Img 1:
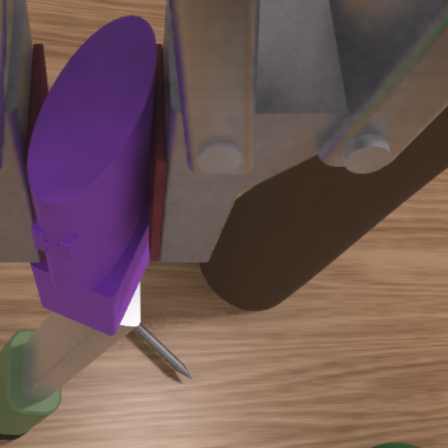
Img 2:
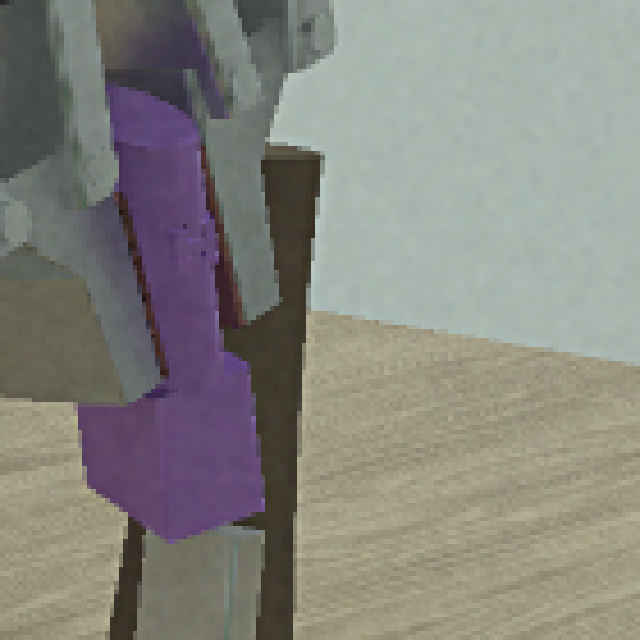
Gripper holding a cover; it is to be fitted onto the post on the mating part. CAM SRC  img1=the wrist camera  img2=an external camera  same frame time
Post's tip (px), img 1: (122, 286)
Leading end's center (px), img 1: (102, 268)
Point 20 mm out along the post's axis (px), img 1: (170, 239)
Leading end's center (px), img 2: (174, 497)
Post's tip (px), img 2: (205, 524)
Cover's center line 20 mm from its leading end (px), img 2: (155, 335)
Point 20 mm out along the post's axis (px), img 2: (222, 349)
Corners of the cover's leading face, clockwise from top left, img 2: (83, 485), (179, 451), (268, 510), (169, 546)
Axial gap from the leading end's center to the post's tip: 3.2 mm
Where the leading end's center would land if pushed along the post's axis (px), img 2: (172, 526)
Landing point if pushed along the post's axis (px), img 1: (96, 275)

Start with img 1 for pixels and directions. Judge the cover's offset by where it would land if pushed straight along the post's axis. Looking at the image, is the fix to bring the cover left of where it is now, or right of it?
The fix is to bring it right.

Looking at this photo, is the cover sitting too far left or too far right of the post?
It's sitting too far left.

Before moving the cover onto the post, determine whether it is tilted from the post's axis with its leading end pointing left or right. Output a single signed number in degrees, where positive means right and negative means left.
20

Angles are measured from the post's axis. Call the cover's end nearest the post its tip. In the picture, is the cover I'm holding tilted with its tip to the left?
No

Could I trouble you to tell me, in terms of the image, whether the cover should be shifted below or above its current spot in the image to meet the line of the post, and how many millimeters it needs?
Below, 1.5 mm

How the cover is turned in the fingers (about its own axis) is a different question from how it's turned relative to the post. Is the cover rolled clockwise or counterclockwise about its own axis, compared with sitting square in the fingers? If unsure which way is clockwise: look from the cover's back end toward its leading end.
Clockwise

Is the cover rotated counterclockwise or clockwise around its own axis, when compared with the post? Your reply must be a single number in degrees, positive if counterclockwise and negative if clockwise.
-24

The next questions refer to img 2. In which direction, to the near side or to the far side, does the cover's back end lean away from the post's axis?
Near side

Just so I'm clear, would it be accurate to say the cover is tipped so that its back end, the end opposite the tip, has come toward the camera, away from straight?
Yes
